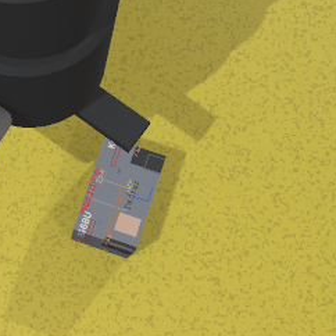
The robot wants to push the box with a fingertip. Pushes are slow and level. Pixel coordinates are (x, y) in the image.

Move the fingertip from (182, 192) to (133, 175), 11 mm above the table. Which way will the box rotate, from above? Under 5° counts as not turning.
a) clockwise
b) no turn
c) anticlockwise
c
